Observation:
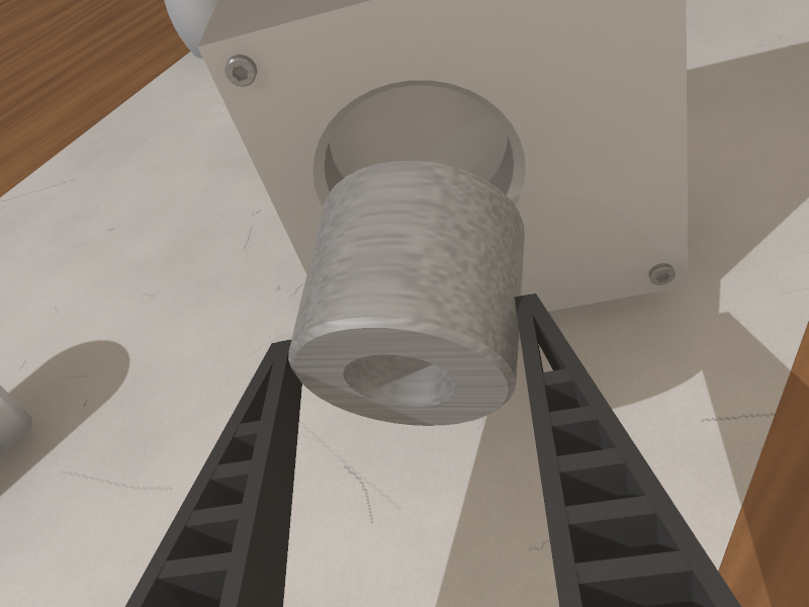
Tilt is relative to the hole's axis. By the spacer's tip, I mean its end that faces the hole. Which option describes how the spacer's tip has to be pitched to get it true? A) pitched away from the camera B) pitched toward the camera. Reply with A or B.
A

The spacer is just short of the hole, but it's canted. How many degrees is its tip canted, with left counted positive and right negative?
-8°

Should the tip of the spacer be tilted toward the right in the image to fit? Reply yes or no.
no

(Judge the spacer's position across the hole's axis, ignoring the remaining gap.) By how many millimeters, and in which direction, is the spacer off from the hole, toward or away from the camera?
1.4 mm away from the camera

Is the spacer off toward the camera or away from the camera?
away from the camera
